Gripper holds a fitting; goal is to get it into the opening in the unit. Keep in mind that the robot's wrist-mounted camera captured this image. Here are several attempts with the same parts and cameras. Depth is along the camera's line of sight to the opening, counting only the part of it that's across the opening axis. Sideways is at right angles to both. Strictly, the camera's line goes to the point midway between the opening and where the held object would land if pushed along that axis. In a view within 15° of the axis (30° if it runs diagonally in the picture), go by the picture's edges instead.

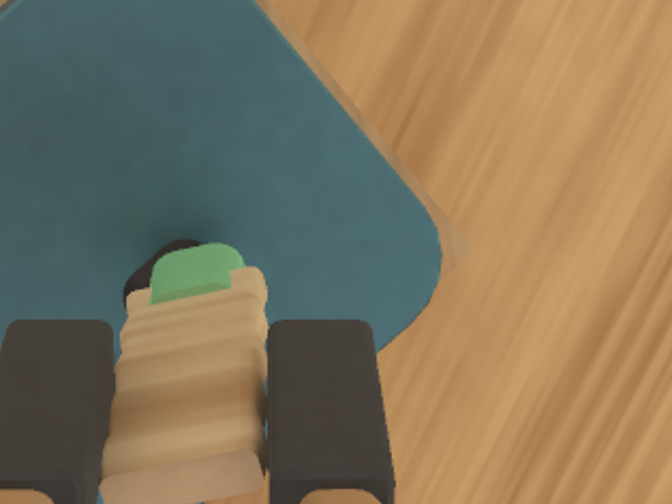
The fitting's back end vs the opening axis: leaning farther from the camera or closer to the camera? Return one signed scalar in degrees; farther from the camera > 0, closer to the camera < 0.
6
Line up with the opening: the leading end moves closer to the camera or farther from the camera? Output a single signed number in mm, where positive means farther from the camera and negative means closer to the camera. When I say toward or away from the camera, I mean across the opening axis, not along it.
1.2
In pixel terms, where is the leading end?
(199, 272)

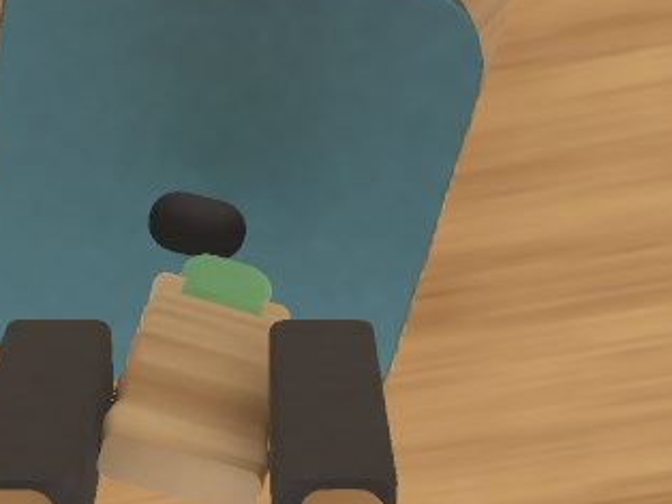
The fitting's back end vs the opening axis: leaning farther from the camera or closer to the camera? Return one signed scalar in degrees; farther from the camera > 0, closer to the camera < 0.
-1
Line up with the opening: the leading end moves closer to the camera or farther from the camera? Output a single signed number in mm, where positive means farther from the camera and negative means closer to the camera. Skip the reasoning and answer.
-0.2
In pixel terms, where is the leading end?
(225, 285)

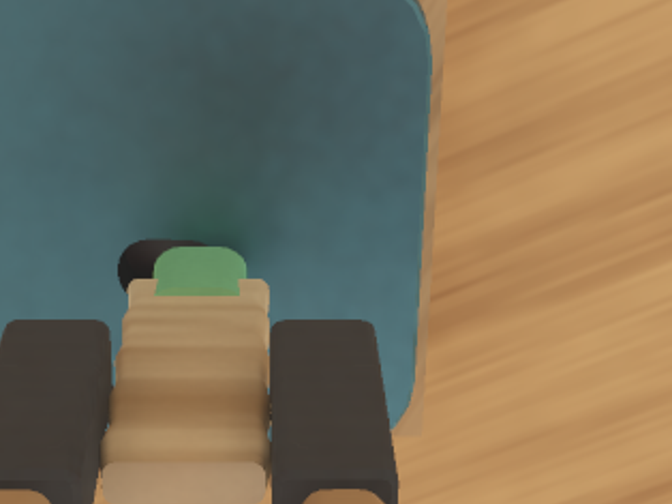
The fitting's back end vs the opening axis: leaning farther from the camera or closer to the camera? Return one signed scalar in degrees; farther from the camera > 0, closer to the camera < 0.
2
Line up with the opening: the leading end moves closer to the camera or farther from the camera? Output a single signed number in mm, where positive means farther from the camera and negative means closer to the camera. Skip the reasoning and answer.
1.1
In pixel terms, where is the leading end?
(200, 272)
